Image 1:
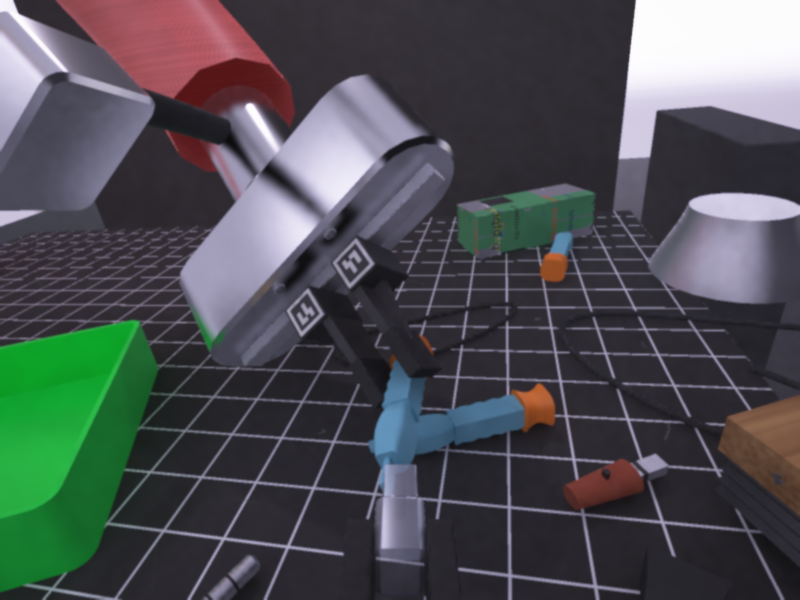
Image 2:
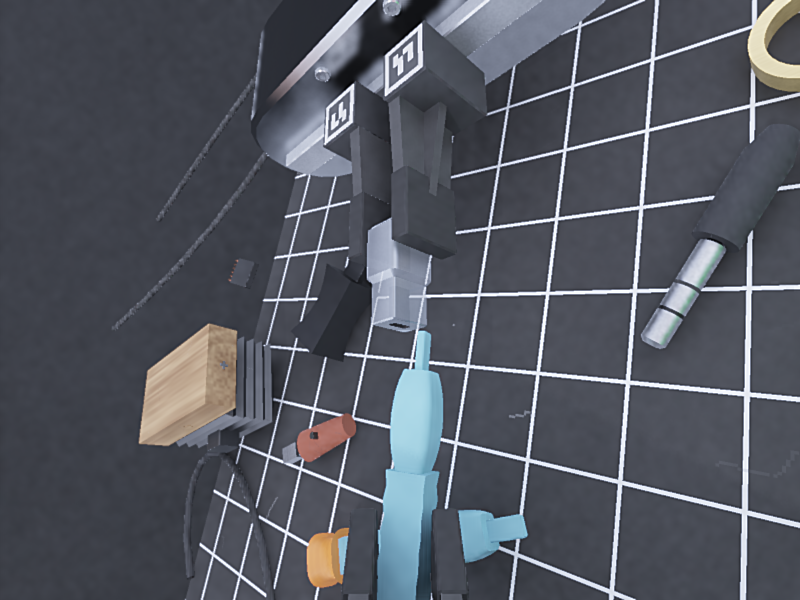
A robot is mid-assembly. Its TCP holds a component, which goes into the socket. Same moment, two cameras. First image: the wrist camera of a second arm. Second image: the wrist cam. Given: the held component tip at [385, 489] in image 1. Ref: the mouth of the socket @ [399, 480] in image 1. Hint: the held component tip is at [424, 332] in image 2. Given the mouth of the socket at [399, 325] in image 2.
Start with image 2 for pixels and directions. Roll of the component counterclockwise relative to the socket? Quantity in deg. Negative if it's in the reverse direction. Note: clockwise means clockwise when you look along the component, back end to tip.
-24
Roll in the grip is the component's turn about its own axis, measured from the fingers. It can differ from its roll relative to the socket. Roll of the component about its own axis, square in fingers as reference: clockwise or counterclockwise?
counterclockwise
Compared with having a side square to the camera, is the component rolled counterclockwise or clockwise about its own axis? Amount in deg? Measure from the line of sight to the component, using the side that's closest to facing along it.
counterclockwise, 20 degrees
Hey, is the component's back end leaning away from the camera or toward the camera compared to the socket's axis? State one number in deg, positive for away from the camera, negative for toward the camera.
5
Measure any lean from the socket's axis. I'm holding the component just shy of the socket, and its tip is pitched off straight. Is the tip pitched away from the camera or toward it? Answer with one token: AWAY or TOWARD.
TOWARD
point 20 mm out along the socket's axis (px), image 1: [399, 434]
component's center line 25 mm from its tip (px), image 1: [396, 433]
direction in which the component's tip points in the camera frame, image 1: [-0.13, 0.41, -0.90]
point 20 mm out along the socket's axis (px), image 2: [399, 399]
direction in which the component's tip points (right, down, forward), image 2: [0.09, -0.97, 0.23]
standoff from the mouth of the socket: 1.8 mm
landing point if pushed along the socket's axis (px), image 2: [424, 326]
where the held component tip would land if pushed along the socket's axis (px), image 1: [385, 494]
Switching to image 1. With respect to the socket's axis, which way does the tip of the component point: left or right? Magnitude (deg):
left, 7 degrees
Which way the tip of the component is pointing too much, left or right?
It points too much to the left.
